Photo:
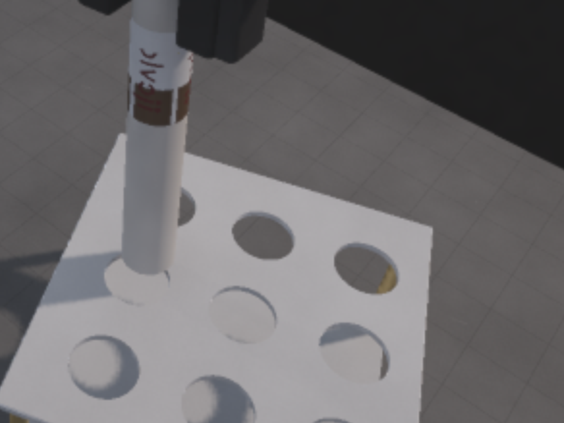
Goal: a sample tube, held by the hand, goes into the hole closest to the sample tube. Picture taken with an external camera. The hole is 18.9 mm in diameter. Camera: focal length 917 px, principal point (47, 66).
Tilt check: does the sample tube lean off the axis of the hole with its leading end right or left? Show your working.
Leading end at (147, 256)
50 mm back along its center line: (156, 121)
If it were straight, that would be at (173, 130)
The difference has a component of 18.1 px left
At about 4.02 px/mm, that's 18.1 / 4.02 = 4.5 mm
Its tail end leans asin(4.5 / 50) = 5° that way, so its leading end points right
Answer: right
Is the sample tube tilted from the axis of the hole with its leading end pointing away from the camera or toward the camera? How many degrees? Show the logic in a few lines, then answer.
Leading end at (147, 256)
50 mm back along its center line: (156, 121)
If it were straight, that would be at (173, 130)
The difference has a component of 6.5 px away from the camera
At about 2.69 px/mm, that's 6.5 / 2.69 = 2.4 mm
Its tail end leans asin(2.4 / 50) = 3° that way, so its leading end points toward the camera
Answer: 3° toward
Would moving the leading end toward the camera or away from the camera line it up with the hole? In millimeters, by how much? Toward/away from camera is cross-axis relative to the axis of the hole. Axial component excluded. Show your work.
Leading end at (147, 256), hole at (137, 278)
Gap along the axis ≈ 5.1 mm
Pushed straight in, it lands at (145, 268)
Its miss has a component of 11.7 px away from the camera
Scale that way ≈ 2.79 px/mm
Offset = 11.7 / 2.79 = 4.2 mm
Answer: 4.2 mm toward
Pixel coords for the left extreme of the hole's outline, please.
(105, 270)
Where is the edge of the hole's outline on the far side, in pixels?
(142, 252)
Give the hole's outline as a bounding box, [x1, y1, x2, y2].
[104, 251, 170, 305]
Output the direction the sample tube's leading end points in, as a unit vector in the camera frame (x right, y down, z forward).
[0.02, 0.81, 0.59]
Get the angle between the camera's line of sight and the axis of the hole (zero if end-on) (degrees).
38
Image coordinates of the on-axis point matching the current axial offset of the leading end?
(139, 267)
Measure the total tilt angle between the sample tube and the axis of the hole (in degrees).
6
